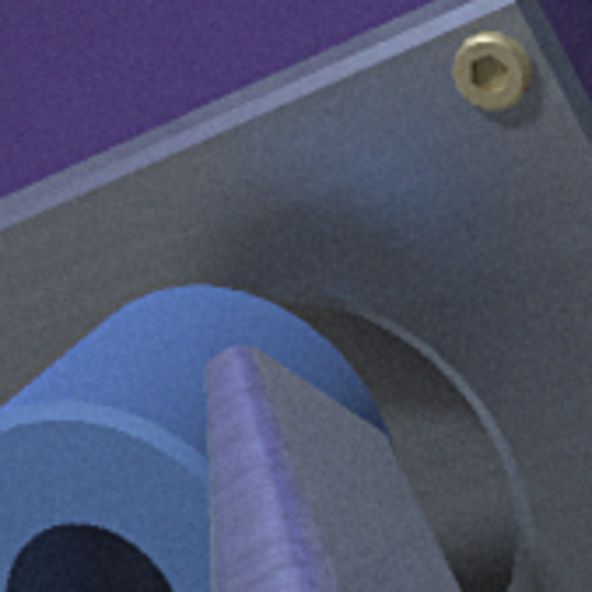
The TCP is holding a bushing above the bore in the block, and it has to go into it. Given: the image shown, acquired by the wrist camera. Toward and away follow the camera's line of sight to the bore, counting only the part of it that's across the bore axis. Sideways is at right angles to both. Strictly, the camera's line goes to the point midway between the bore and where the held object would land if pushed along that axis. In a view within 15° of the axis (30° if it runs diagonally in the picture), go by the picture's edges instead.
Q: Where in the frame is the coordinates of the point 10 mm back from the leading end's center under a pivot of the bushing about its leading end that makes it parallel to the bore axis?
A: [171, 531]

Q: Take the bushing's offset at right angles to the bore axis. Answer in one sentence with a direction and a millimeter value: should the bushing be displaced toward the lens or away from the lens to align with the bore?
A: It should be displaced 5.9 mm away from the lens.

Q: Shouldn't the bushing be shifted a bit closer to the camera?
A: No

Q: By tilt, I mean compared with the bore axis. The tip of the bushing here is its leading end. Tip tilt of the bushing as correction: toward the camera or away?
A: As correction, the tip should be tilted 3° toward the camera.

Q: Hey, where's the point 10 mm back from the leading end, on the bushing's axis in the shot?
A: [175, 527]

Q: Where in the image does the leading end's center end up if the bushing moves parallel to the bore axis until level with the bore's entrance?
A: [281, 398]

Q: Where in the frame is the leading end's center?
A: [223, 468]

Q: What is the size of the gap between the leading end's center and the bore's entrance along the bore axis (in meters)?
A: 0.0129

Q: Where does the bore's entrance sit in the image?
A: [315, 504]
